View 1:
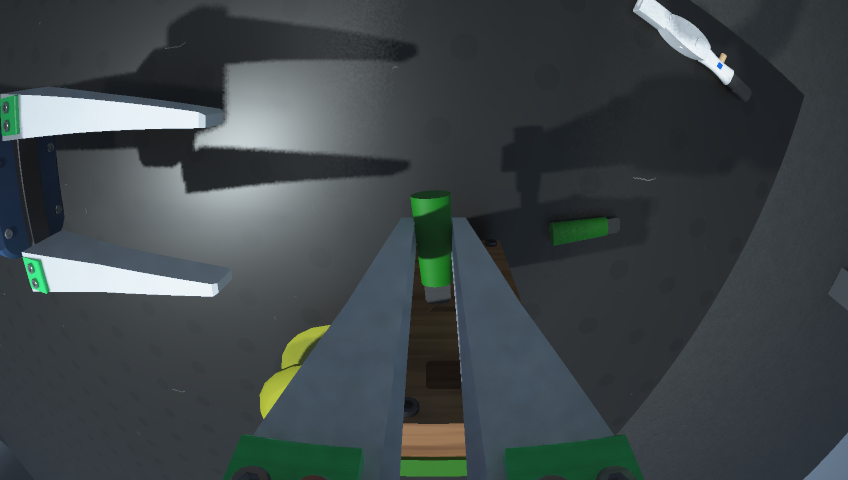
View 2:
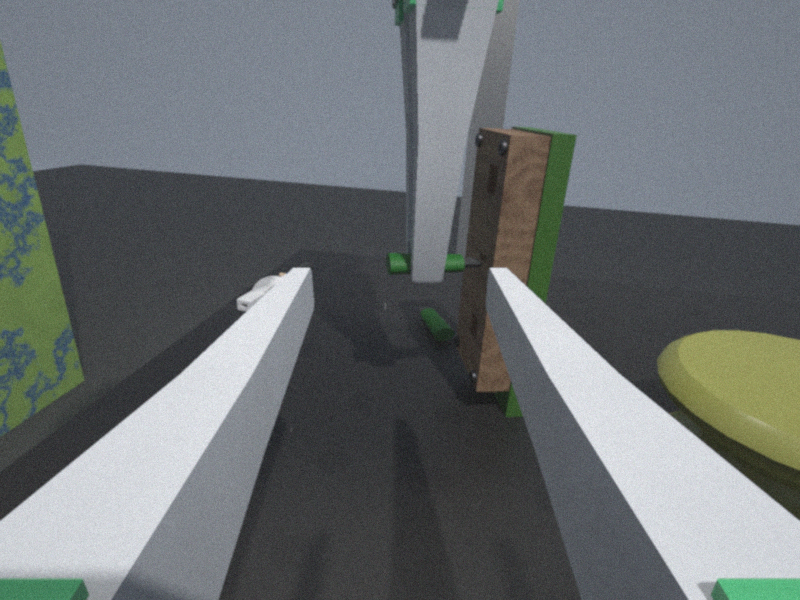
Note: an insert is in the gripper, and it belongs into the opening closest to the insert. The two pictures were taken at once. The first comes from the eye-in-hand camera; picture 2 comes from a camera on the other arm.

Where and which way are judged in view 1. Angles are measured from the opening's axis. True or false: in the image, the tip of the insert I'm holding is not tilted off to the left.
True
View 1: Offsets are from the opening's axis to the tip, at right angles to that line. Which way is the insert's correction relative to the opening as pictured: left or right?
Right
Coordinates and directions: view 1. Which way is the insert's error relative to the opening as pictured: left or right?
Left
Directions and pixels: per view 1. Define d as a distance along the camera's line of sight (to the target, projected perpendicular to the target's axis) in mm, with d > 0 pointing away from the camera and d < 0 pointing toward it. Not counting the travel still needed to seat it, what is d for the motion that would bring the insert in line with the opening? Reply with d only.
-2.0
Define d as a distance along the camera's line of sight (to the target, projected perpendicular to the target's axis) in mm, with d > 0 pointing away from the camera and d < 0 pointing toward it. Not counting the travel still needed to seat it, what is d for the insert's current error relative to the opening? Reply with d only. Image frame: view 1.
2.0
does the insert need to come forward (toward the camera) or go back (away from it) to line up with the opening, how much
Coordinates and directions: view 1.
forward, 2.0 mm
